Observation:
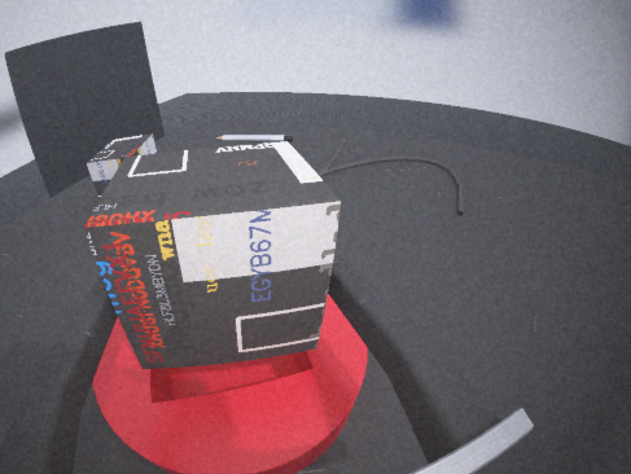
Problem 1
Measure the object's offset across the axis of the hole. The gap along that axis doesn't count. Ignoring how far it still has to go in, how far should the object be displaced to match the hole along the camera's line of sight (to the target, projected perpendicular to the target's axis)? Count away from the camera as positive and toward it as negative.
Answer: -2.7 mm
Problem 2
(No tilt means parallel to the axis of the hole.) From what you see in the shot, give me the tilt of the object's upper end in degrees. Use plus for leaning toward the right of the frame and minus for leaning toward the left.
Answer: 5°
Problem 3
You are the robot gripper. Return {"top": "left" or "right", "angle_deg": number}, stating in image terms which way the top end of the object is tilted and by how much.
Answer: {"top": "right", "angle_deg": 5}
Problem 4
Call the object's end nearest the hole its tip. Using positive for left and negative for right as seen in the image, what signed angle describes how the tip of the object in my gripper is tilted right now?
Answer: 5°
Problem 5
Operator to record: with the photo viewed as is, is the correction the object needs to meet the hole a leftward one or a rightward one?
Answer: Leftward
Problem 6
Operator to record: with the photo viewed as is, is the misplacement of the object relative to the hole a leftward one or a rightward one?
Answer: Rightward
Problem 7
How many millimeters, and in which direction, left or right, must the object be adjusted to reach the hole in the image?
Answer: 3.6 mm, left
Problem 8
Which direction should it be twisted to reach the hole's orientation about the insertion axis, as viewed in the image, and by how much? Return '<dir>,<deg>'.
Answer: counterclockwise,4
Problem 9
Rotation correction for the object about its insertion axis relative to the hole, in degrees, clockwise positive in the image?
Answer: -4
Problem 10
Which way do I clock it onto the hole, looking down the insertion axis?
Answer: Counterclockwise
